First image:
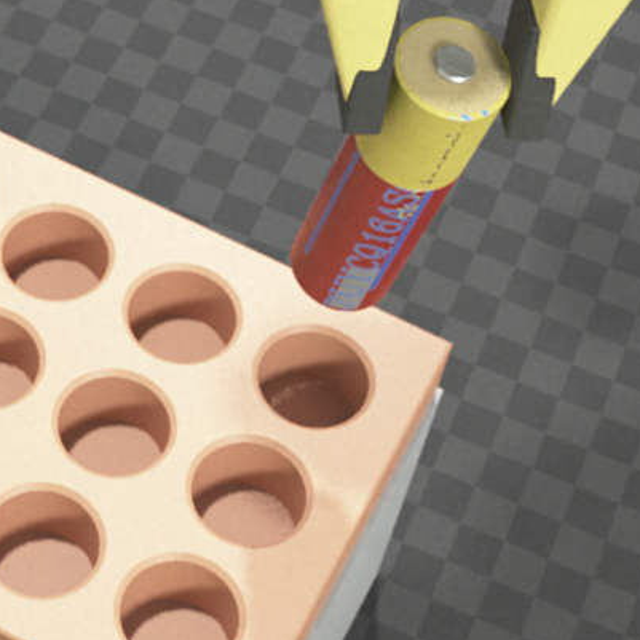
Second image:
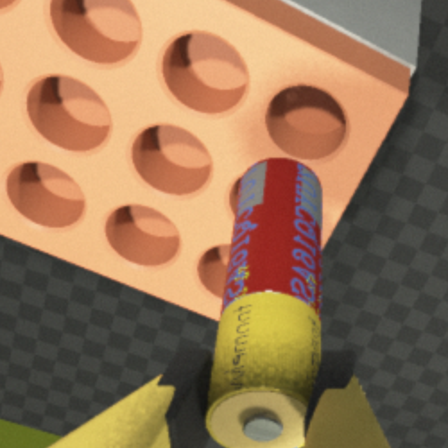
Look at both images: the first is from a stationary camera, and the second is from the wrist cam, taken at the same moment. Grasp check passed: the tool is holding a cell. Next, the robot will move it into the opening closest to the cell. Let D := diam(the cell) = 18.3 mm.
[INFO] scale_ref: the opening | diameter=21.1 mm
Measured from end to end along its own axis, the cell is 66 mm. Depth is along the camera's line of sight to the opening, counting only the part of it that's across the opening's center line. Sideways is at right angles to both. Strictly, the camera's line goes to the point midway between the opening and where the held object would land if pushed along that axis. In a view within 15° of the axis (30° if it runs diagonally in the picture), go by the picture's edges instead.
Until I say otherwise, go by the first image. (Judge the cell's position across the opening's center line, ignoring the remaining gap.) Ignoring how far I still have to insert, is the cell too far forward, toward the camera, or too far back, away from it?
It's too far back.
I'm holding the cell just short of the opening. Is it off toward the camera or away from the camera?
It's off away from the camera.
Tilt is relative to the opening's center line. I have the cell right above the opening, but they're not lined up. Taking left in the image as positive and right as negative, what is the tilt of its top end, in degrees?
-8°
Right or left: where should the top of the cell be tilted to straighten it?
left
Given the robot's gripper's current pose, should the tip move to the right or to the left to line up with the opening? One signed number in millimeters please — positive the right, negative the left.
0
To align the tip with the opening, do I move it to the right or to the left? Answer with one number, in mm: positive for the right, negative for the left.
0
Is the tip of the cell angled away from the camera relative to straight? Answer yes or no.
yes
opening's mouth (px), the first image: x=314, y=376
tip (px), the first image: x=340, y=266
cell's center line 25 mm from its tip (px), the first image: x=380, y=196
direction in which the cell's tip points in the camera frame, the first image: [-0.13, 0.49, 0.86]
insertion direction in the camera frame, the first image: [-0.02, 0.58, 0.81]
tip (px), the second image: x=281, y=191
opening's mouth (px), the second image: x=305, y=125
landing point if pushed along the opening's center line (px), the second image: x=304, y=122
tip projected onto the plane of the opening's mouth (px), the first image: x=312, y=371
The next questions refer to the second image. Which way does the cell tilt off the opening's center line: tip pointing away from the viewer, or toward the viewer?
toward
